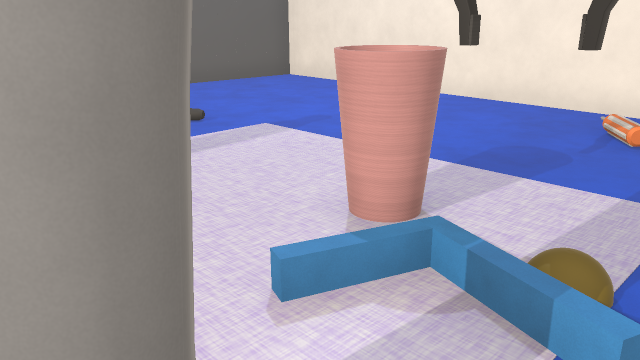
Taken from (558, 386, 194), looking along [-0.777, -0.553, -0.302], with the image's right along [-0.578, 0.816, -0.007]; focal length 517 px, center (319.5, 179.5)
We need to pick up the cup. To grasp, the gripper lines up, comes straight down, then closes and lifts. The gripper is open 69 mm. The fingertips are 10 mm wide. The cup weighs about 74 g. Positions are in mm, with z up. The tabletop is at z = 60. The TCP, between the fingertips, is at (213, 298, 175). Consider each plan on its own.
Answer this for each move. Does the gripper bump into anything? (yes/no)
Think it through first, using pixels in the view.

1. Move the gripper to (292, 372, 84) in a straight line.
Path of the gripper's tip: (524, 47) to (617, 254)
Height above the table: 115 mm to 24 mm
Nothing is in the way.
Answer: no

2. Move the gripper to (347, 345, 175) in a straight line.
Path of the gripper's tip: (524, 47) to (556, 69)
Height above the table: 115 mm to 115 mm
Nothing is in the way.
Answer: no
